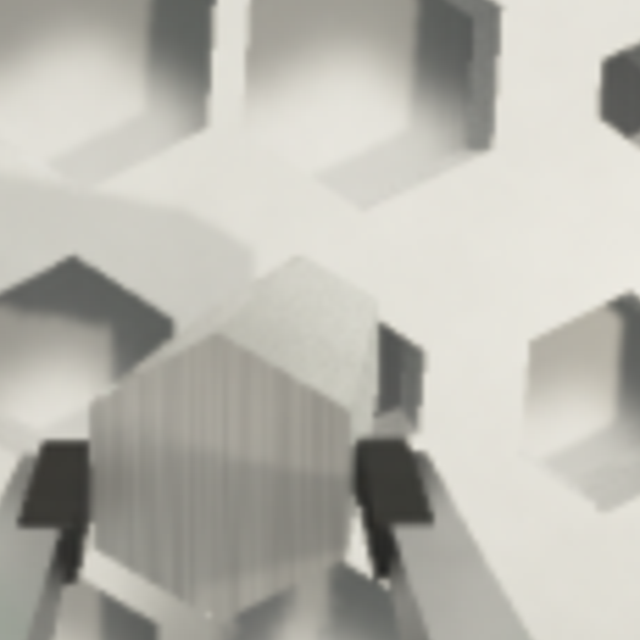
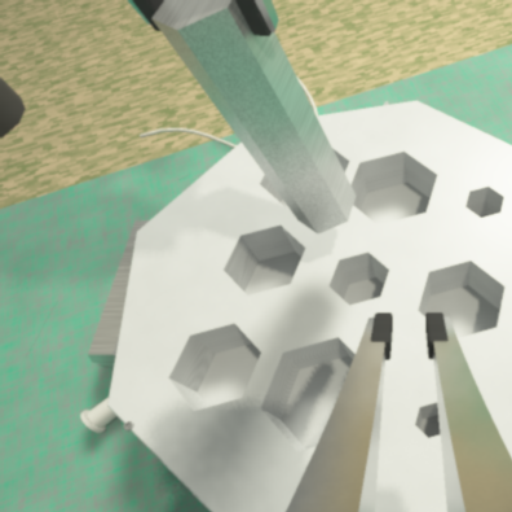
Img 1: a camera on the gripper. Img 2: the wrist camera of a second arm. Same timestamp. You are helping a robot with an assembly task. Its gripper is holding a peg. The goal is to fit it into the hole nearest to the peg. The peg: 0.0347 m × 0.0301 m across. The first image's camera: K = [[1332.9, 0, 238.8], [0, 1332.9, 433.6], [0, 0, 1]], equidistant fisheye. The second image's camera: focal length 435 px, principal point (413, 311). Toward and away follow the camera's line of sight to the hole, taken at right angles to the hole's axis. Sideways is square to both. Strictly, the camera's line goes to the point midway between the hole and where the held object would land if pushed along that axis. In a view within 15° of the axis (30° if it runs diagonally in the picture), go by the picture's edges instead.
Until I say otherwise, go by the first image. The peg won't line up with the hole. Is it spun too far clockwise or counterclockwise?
It's spun 3.7° too far counterclockwise.
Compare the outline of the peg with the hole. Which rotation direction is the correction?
Clockwise
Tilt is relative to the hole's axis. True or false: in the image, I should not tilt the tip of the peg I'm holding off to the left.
False
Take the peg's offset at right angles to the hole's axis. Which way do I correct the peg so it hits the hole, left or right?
right
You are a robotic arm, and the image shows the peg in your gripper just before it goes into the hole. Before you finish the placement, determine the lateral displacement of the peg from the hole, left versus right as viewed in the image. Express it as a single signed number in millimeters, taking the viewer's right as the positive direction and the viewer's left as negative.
-14.6 mm
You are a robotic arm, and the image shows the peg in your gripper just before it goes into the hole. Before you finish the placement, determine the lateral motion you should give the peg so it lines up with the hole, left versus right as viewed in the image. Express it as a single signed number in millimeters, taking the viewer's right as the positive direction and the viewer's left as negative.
+14.6 mm
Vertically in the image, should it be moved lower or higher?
Lower
